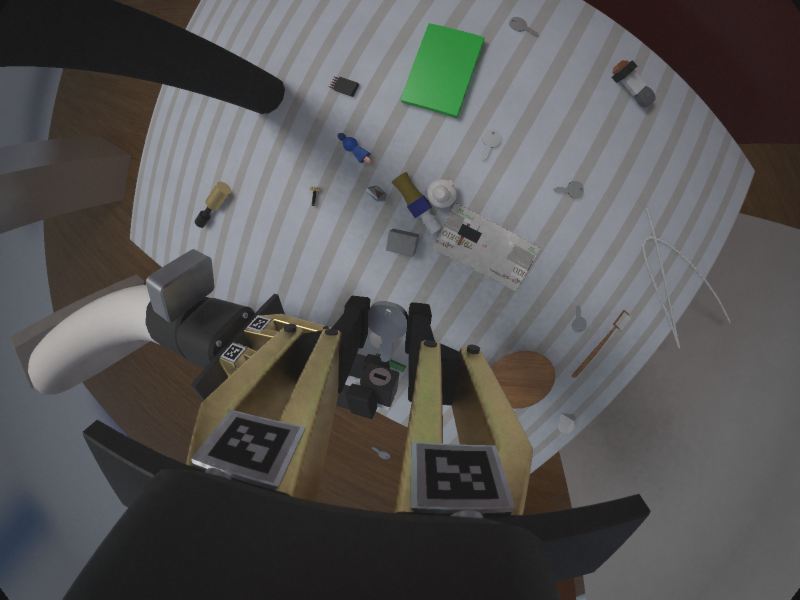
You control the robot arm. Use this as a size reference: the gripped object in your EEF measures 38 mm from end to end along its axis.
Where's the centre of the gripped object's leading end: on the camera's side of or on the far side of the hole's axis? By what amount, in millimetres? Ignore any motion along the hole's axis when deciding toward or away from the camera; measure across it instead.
Camera's side, 3.6 mm
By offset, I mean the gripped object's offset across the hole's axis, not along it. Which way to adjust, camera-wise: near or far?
Far.
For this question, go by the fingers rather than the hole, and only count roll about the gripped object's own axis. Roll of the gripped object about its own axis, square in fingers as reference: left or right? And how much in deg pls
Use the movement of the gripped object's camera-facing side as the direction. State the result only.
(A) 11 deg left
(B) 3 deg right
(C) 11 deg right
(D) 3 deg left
A
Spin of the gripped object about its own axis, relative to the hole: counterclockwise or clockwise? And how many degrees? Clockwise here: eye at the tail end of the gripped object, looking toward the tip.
Counterclockwise, 4 deg
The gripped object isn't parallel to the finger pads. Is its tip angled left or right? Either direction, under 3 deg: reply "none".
none
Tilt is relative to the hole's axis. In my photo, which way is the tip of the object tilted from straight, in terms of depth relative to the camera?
Toward the camera
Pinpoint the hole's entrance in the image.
(380, 376)
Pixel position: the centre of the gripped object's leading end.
(384, 360)
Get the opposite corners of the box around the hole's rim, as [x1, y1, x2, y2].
[373, 372, 387, 380]
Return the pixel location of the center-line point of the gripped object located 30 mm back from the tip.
(387, 317)
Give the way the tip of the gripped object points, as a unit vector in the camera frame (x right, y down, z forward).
[-0.09, 0.82, 0.56]
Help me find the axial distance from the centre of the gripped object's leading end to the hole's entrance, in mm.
20.8 mm
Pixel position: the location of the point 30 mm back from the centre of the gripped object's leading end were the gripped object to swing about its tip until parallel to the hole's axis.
(387, 321)
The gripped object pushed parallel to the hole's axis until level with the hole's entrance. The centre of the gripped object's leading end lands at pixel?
(382, 381)
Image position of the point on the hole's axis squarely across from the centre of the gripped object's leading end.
(381, 355)
